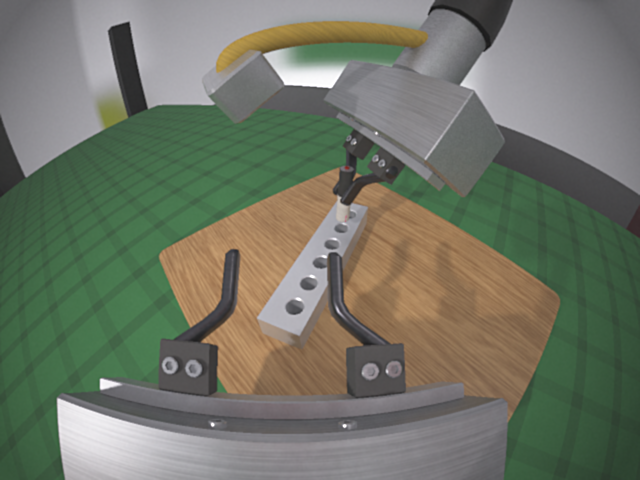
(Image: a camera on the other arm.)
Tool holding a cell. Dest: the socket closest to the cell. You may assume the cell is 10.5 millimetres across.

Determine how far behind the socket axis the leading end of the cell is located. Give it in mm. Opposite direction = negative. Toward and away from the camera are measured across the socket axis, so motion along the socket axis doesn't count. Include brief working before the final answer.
Bottom at (342, 218), socket at (341, 227)
Gap along the axis ≈ 12.1 mm
Pushed straight in, it lands at (342, 230)
Its miss has a component of 2.4 px toward the viewer
Scale that way ≈ 0.76 px/mm
Offset = 2.4 / 0.76 = 3.2 mm
=> -3.2

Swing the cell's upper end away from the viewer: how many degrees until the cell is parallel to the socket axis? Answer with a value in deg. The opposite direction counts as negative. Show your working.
Bottom at (342, 218)
30 mm back along its center line: (345, 185)
If it were straight, that would be at (343, 186)
The difference has a component of 0.6 px away from the viewer
At about 0.68 px/mm, that's 0.6 / 0.68 = 0.9 mm
Its upper end leans asin(0.9 / 30) = 2° that way, so its bottom points toward the viewer
=> -2

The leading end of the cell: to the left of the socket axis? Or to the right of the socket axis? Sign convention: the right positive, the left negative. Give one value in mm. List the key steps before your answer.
Bottom at (342, 218), socket at (341, 227)
Gap along the axis ≈ 12.1 mm
Pushed straight in, it lands at (342, 230)
Its miss has a component of 0.7 px to the right
Scale that way ≈ 1.2 px/mm
Offset = 0.7 / 1.2 = 0.6 mm
=> 0.6

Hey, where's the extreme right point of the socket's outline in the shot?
(348, 228)

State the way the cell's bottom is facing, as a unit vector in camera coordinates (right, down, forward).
[-0.01, 0.75, 0.67]
